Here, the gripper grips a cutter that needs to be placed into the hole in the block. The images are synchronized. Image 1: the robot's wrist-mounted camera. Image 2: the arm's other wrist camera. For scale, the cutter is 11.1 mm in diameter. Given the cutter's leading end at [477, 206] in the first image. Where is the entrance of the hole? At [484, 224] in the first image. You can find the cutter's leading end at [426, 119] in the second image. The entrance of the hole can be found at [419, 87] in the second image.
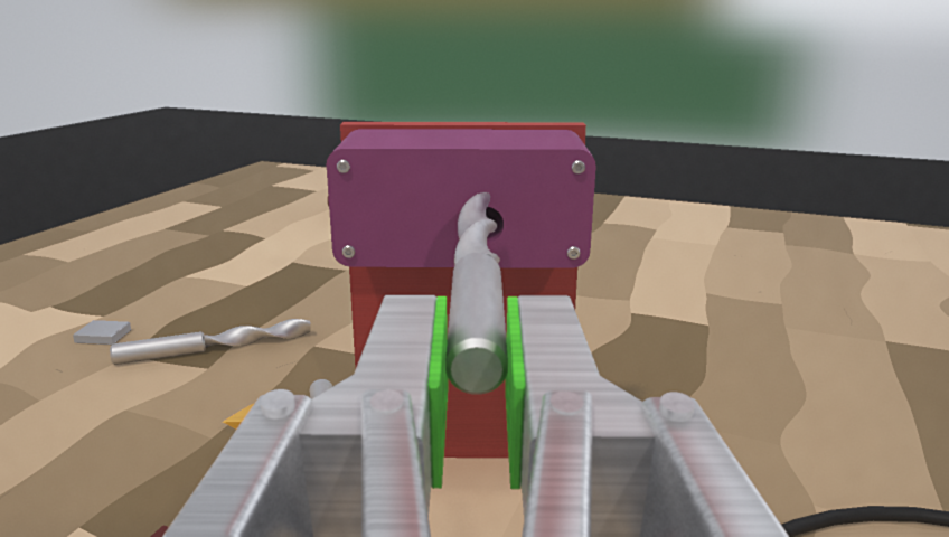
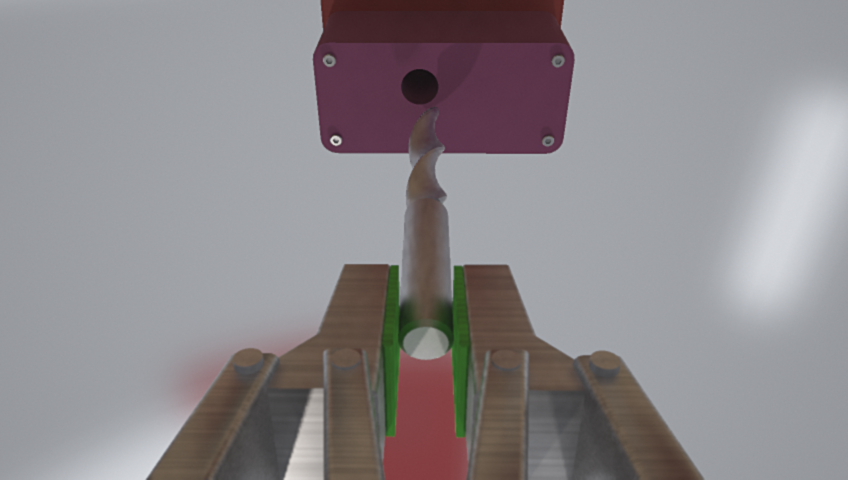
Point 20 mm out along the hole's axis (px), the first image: [485, 244]
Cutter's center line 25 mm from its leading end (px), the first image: [477, 231]
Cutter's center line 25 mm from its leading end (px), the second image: [426, 155]
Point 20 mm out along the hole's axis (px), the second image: [419, 112]
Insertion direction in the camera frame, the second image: [0.01, -0.58, 0.81]
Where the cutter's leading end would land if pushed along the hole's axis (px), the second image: [426, 110]
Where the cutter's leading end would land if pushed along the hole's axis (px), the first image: [477, 200]

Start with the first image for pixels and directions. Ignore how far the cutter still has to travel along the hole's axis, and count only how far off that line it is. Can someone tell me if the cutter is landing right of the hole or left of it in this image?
It's landing left of it.

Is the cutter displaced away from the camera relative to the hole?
No
